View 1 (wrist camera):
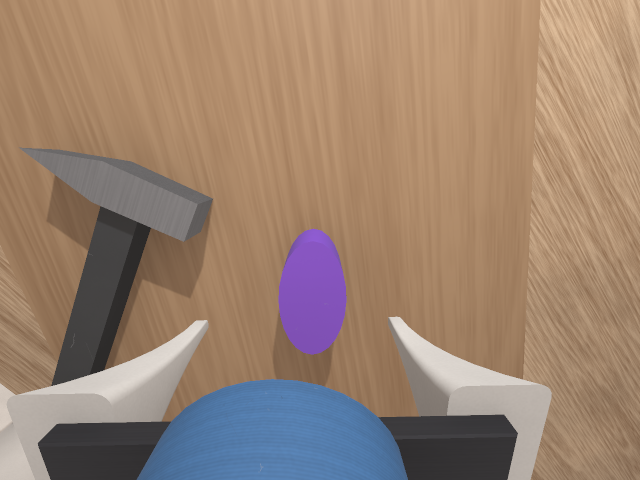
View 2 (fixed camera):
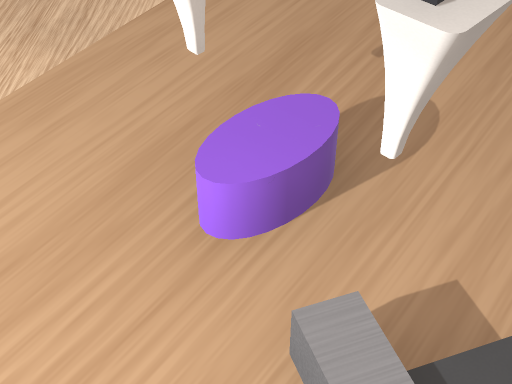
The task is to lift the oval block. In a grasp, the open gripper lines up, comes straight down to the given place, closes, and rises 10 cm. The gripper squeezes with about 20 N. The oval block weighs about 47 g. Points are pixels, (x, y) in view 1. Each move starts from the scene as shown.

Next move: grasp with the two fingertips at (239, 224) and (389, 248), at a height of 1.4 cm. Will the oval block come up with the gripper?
No

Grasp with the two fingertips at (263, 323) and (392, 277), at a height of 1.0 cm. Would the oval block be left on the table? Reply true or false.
false

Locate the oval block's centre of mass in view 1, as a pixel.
(312, 289)

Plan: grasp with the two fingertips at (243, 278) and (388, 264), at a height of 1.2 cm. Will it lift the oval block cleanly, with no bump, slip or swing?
Yes.

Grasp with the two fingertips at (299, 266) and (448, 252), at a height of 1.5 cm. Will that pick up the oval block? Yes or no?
No

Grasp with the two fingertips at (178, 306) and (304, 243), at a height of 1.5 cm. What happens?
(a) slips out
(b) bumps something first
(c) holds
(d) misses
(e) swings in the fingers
b

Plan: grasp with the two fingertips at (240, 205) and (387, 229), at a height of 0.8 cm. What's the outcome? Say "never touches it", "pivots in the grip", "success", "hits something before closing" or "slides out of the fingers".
never touches it

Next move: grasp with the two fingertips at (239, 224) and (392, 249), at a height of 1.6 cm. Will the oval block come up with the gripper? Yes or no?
No

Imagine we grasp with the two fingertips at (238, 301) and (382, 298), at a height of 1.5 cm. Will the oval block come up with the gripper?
Yes.

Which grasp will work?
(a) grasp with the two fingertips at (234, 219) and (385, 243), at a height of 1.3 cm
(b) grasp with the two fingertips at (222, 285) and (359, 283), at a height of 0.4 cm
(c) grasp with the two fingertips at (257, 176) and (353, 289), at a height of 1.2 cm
(b)
